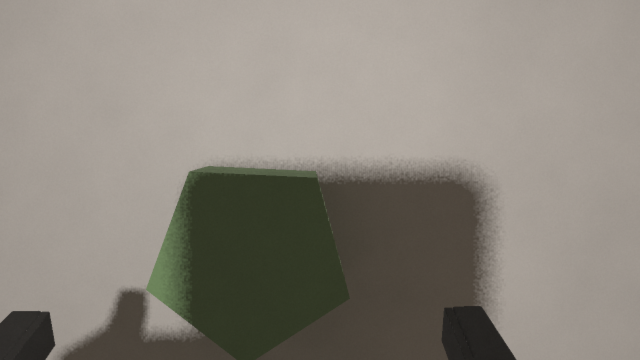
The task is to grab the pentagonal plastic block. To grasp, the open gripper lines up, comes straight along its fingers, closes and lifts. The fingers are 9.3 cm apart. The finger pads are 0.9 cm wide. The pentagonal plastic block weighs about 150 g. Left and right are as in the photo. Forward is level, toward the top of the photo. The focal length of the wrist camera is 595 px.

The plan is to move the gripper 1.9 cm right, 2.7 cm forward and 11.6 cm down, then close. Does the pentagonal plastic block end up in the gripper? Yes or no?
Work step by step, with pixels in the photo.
Open fingertips: (212, 180) and (428, 178)
Their height above the table: 0.9 cm
Way in: a finger hits the pentagonal plastic block at (191, 222).
Answer: No
